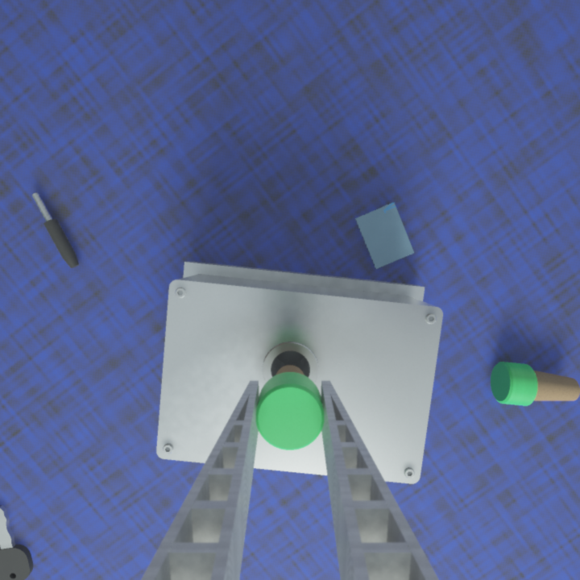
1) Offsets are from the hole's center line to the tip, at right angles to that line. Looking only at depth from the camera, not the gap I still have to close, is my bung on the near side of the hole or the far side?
It's on the far side.
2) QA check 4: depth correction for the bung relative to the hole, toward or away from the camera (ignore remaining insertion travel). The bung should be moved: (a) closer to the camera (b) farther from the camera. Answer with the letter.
a
